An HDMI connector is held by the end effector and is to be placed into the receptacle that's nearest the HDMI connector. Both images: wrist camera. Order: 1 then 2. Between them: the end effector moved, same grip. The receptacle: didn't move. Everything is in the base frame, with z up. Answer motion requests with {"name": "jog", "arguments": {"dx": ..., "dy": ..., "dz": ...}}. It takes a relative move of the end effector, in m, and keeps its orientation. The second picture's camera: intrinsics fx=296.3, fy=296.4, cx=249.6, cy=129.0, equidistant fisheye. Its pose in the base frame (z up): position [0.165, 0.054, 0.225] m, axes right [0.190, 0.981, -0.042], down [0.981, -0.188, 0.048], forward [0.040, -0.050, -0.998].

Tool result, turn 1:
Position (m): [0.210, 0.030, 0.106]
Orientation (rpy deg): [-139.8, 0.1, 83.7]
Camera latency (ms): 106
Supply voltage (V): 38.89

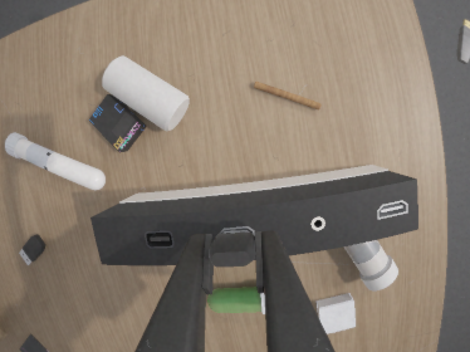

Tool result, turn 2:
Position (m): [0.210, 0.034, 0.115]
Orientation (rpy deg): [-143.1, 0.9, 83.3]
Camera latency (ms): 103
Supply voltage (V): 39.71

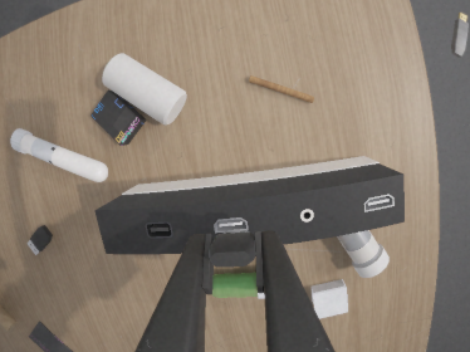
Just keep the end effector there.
{"name": "jog", "arguments": {"dx": 0.000, "dy": 0.000, "dz": 0.000}}
